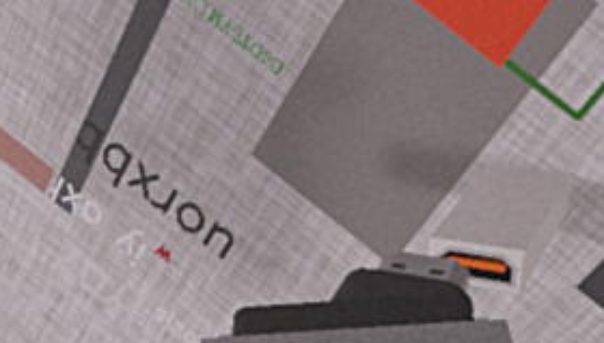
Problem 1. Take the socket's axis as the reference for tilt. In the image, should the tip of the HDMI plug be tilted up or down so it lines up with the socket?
down
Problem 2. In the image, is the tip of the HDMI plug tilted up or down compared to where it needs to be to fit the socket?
up
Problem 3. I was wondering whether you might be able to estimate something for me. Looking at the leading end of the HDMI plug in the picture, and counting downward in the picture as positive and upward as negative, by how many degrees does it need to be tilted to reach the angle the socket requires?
+8.6°
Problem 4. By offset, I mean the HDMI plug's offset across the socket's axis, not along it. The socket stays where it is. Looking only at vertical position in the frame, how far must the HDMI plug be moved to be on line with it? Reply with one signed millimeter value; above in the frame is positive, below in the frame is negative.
-15.8 mm
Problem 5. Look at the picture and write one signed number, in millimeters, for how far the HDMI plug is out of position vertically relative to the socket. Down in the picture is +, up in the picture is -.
-15.8 mm
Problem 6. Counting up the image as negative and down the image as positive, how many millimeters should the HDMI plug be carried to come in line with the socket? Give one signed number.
+15.8 mm
